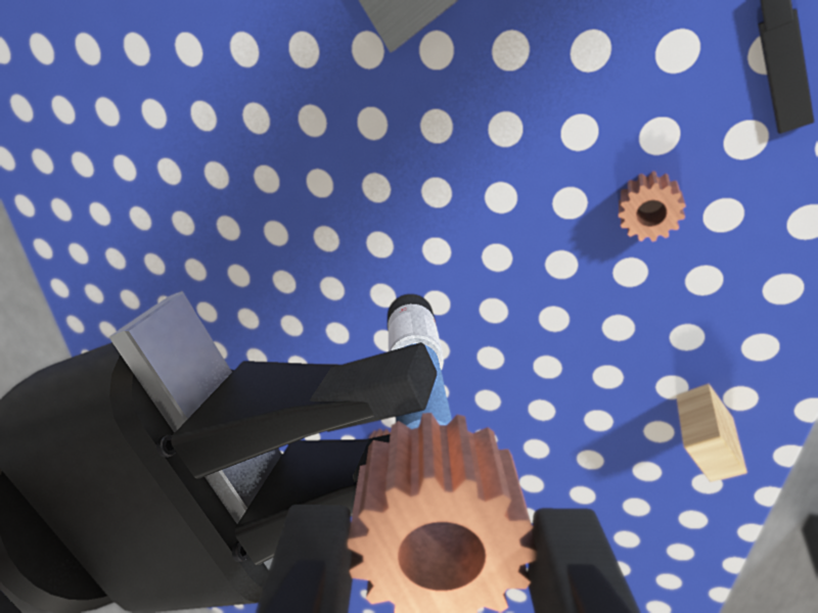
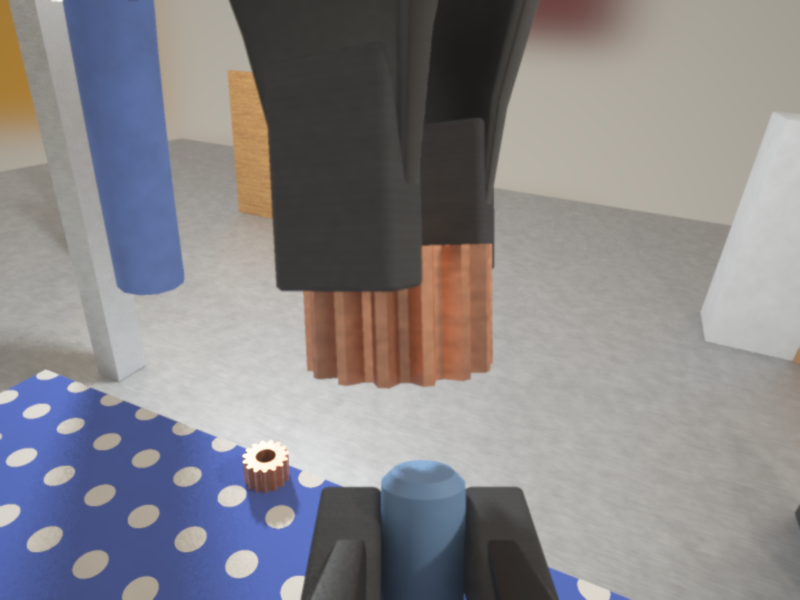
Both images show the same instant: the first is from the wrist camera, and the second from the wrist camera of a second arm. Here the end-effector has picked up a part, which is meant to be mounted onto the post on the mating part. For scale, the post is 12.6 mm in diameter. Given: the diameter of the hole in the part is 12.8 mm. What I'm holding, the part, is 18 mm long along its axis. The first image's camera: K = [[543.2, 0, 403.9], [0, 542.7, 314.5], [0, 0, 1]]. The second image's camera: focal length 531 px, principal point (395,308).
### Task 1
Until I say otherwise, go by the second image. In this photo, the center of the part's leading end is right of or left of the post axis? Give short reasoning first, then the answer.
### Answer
Leading end at (399,364), post at (423,471)
Gap along the axis ≈ 15.7 mm
Pushed straight on, it lands at (399,465)
Its miss has a component of 23.3 px left
Scale that way ≈ 6.64 px/mm
Offset = 23.3 / 6.64 = 3.5 mm
Final answer: left
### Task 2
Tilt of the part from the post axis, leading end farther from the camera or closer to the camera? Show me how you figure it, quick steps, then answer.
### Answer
If it were straight, the part would be seen about 80° from end-on
It's seen about 77° from end-on
Its back end leans 80 - 77 = 3° closer to the camera, so its leading end points farther from the camera
Final answer: farther
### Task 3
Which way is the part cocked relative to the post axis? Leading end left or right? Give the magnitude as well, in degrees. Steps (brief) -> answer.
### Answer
Leading end at (399,364)
10 mm back along its center line: (397,298)
If it were straight, that would be at (399,297)
The difference has a component of 1.9 px left
At about 6.71 px/mm, that's 1.9 / 6.71 = 0.3 mm
Its back end leans asin(0.3 / 10) = 2° that way, so its leading end points right
Final answer: 2° right
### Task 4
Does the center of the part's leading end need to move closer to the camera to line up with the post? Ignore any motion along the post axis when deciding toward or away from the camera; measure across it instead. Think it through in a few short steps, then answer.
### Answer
The second image: leading end at (399,364), post at (423,471)
The first image: leading end at (437,481), post at (426,449)
Let g be the gap along the axis, d the offset away from the second image's camera, and s the offset to the right in the second image
s ≈ -3.5 mm
In the second image it looks 15.3 mm out along the axis: 0.93 g + 0.36 d + 0.01 s = 15.3
In the first image it looks 1.1 mm across the axis (right is positive): 0.97 d + 0.26 s = 1.1
Solving: g = 15.7 mm, d = 2.1 mm
Final answer: yes
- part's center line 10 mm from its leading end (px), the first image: (439,520)
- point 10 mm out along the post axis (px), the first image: (430,480)
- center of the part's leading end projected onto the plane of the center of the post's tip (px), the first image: (430,432)
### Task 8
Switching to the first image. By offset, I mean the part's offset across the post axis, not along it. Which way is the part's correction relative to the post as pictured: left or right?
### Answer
Left
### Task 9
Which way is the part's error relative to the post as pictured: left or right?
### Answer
Right
